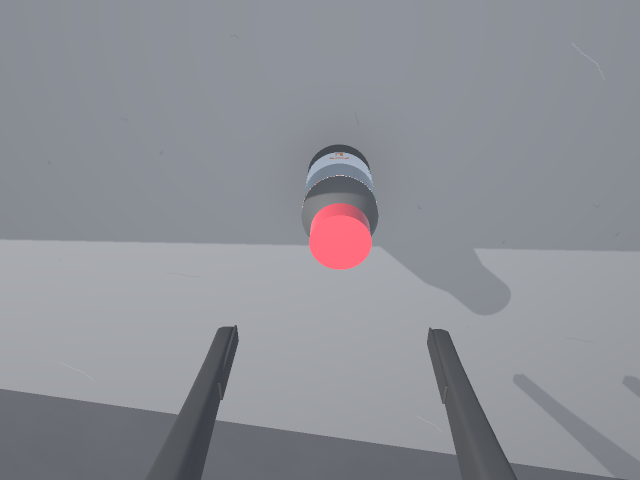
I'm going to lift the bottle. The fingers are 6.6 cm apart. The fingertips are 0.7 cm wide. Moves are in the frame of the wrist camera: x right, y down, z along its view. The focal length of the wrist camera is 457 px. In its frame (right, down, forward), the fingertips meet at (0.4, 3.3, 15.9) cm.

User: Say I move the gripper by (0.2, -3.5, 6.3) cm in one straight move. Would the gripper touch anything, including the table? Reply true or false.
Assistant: false
